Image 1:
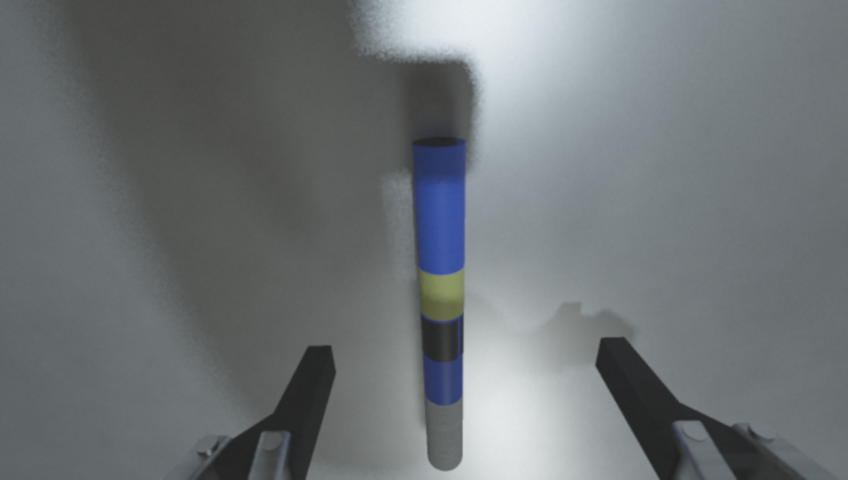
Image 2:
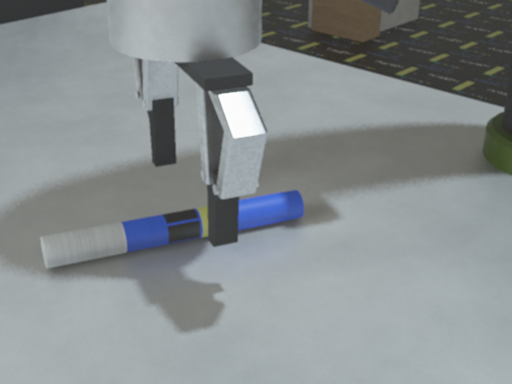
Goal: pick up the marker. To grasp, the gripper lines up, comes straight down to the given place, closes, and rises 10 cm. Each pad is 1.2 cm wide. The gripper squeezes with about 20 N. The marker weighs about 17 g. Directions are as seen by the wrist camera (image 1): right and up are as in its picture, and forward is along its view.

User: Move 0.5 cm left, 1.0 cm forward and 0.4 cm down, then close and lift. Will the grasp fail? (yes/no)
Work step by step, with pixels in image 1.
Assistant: Open fingertips: (326, 360) and (569, 354)
Their height above the table: 1.9 cm
Way in: clear.
Between the pads: nothing. They close 0.3 cm short of it.
Answer: yes
